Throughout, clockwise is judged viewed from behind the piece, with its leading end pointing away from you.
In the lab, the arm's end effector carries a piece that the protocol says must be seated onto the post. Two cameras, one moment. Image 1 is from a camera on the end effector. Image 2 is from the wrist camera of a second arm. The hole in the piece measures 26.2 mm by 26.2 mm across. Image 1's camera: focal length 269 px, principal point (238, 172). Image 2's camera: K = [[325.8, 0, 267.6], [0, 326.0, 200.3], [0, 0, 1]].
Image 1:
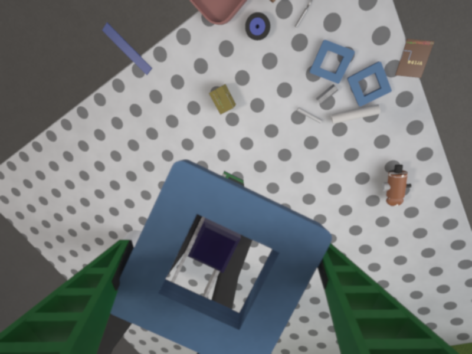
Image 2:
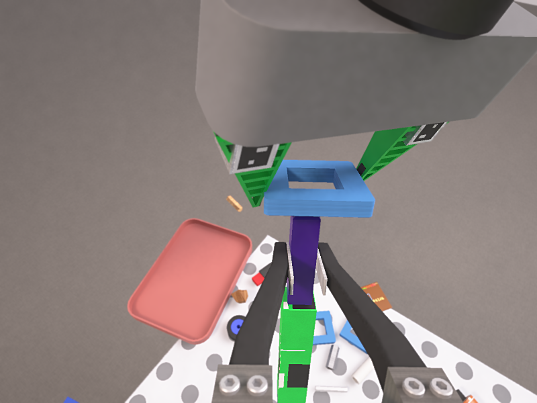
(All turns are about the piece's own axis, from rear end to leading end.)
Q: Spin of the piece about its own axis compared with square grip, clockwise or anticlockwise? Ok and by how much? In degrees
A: clockwise, 26°
